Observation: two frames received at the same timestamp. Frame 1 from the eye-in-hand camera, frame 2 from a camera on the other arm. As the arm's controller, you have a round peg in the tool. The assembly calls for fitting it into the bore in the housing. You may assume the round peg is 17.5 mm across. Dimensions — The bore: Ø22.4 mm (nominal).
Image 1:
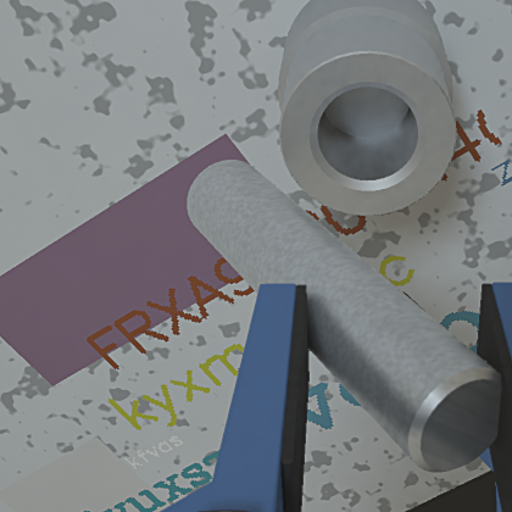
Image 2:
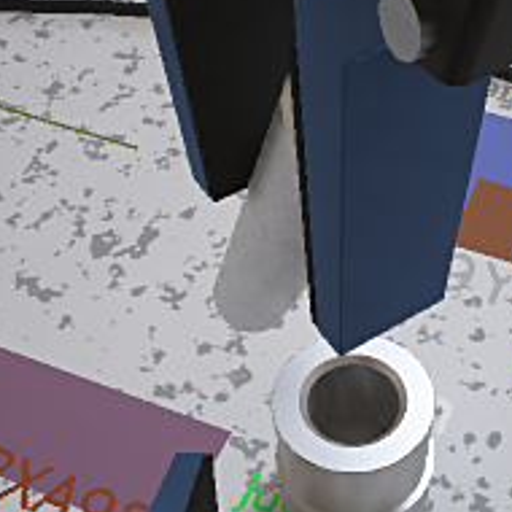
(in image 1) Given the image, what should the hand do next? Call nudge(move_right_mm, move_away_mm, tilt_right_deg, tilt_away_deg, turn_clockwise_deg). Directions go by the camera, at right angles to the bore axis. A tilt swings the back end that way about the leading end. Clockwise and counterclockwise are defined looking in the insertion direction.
nudge(29.3, -12.1, -29, 6, 0)
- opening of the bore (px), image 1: (368, 138)
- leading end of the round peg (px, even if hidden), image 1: (224, 196)
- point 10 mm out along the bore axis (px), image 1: (369, 156)
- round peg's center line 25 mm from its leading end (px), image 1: (275, 244)
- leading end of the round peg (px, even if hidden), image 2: (250, 297)
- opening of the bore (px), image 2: (353, 399)
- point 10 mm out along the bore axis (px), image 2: (352, 376)
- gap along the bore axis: 12.4 mm
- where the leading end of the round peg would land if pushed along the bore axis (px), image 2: (257, 329)
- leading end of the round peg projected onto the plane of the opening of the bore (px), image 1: (230, 171)

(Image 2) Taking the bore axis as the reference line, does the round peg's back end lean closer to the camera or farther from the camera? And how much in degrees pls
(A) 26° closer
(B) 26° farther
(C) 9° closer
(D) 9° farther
A

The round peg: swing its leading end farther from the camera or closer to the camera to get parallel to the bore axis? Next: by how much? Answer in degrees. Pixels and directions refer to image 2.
26° closer
